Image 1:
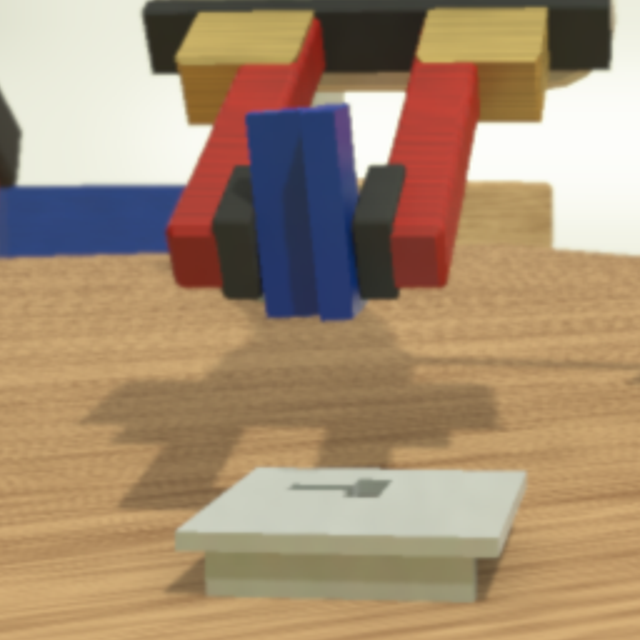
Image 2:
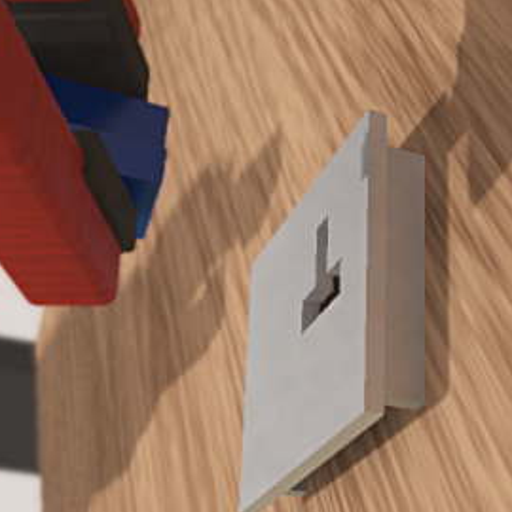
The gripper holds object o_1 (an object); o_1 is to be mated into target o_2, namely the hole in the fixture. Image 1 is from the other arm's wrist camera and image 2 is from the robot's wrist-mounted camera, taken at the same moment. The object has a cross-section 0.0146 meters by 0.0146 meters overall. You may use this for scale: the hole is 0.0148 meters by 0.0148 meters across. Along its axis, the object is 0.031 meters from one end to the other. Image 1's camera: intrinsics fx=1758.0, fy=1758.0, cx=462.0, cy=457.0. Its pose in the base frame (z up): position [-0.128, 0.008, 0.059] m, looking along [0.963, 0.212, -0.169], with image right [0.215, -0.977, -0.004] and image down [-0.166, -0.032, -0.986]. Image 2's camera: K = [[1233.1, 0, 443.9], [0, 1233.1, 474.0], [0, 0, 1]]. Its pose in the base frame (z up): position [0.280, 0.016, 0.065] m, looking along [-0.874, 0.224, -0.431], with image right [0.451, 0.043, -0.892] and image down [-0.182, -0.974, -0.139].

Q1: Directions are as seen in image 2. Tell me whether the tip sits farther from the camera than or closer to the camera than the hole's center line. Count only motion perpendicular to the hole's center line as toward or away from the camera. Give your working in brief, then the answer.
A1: Image 2: tip at (160, 164), hole at (321, 267)
Image 1: tip at (315, 314), hole at (337, 487)
Let g be the gap along the axis, d the offset away from image 2's camera, and s the offset downward in image 2
s ≈ -8.4 mm
In image 2 it looks 22.6 mm out along the axis: 0.95 g + 0.31 d + 0.01 s = 22.6
In image 1 it looks -3.0 mm across the axis (right is positive): -0.66 d + 0.75 s = -3.0
Solving: g = 25.5 mm, d = -5.0 mm
Final answer: closer
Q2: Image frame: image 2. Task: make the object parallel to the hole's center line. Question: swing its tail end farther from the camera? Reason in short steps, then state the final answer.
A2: Tip at (160, 164)
10 mm back along its center line: (80, 144)
If it were straight, that would be at (81, 144)
The difference has a component of 1.2 px farther from the camera
At about 1.04 px/mm, that's 1.2 / 1.04 = 1.2 mm
Its tail end leans asin(1.2 / 10) = 7° that way, so its tip points closer to the camera
Final answer: no
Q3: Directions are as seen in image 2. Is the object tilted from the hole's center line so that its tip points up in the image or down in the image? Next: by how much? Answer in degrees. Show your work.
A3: Tip at (160, 164)
10 mm back along its center line: (80, 144)
If it were straight, that would be at (81, 144)
The difference has a component of 0.6 px up in the image
At about 8.15 px/mm, that's 0.6 / 8.15 = 0.1 mm
Its tail end leans asin(0.1 / 10) = 1° that way, so its tip points down in the image
Final answer: 1° down
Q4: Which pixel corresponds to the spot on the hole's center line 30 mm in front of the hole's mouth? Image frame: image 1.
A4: (334, 290)
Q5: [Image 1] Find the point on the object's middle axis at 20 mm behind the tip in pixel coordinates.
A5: (302, 184)
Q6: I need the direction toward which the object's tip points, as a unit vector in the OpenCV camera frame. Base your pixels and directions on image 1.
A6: [0.08, 0.97, 0.25]
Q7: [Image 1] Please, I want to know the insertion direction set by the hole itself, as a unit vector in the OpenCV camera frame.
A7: [0.00, 0.99, 0.17]
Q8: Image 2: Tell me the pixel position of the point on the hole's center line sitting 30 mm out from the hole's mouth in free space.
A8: (107, 219)
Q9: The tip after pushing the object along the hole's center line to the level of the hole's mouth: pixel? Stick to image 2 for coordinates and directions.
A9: (345, 210)
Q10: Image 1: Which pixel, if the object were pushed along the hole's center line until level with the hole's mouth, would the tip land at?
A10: (318, 477)
